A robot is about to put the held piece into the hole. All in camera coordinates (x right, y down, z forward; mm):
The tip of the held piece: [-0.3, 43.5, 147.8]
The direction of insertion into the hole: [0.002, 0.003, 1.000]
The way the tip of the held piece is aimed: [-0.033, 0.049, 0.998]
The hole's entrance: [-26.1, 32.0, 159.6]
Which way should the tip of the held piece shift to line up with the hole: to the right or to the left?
Left
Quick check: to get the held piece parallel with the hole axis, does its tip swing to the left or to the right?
Right
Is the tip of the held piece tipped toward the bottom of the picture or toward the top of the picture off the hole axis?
Down
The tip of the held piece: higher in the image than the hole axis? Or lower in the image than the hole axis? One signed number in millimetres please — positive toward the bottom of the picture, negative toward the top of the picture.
+11.5
